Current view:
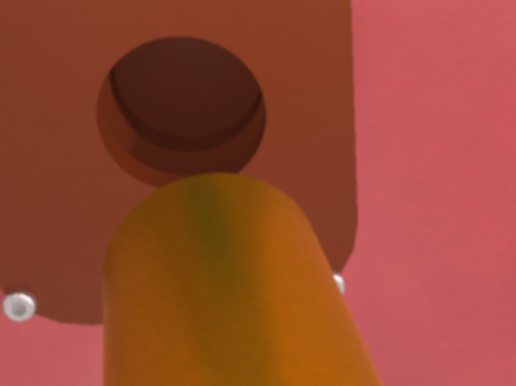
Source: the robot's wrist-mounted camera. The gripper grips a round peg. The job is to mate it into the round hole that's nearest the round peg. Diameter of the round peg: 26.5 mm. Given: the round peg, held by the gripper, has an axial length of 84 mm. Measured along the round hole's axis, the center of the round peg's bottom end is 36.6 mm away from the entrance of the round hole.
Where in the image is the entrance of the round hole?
(181, 116)

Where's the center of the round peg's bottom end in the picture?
(212, 271)

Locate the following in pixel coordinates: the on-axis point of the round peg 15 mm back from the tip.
(229, 349)

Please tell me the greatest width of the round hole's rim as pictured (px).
170 px

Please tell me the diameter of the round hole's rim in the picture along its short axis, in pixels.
155 px

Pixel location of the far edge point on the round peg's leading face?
(202, 363)

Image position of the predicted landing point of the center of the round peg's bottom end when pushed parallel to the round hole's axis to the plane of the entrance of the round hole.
(219, 142)

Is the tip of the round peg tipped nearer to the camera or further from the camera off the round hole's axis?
Further

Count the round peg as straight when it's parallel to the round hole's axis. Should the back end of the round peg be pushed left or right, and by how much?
Left, 8.5°

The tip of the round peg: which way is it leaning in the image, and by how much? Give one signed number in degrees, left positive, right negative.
8.5°

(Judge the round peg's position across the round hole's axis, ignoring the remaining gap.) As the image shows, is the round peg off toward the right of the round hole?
Yes

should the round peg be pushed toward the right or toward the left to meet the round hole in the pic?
toward the left

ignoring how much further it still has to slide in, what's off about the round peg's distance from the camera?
it's too far

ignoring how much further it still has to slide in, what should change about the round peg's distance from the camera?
make it closer
